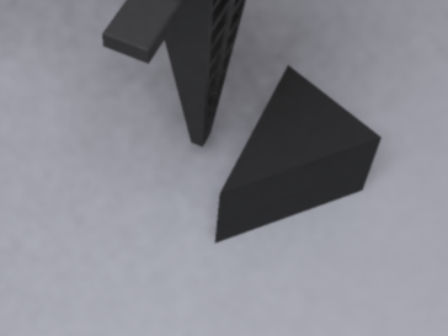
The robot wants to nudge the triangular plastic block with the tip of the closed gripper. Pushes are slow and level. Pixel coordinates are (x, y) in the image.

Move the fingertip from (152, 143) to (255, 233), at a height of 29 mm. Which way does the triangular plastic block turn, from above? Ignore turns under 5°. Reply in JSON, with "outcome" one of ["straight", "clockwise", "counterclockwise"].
{"outcome": "counterclockwise"}
